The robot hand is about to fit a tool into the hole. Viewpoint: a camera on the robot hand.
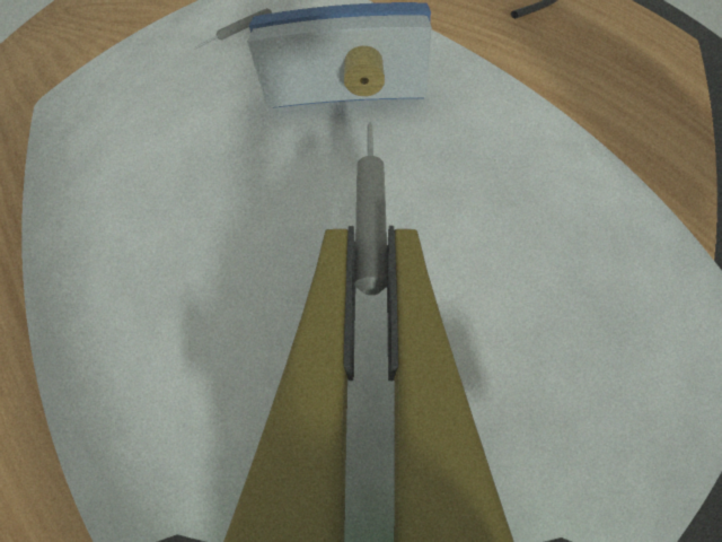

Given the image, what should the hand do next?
Move the tool 1 mm left and 4 mm toward the camera. Then push it straight in.

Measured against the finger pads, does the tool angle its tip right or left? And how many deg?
0 deg

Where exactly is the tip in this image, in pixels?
(370, 121)

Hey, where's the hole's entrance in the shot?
(364, 80)

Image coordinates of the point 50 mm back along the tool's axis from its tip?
(371, 243)

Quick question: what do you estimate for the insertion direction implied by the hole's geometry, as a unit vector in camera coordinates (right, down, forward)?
[-0.01, -0.90, 0.44]

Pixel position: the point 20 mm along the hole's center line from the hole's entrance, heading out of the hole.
(365, 113)

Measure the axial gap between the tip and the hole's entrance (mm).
19 mm

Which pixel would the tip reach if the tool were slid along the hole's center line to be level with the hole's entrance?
(368, 90)
